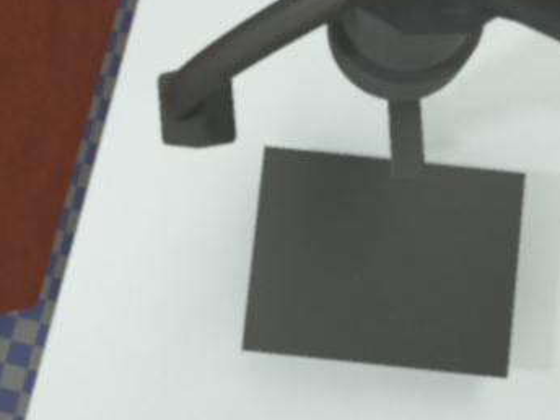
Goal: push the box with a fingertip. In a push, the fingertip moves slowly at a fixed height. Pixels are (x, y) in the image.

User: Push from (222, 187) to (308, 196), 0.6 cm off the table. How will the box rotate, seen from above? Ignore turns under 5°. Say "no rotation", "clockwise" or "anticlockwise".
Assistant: clockwise

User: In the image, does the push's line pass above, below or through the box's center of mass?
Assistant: Above it

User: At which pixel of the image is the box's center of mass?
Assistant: (382, 259)
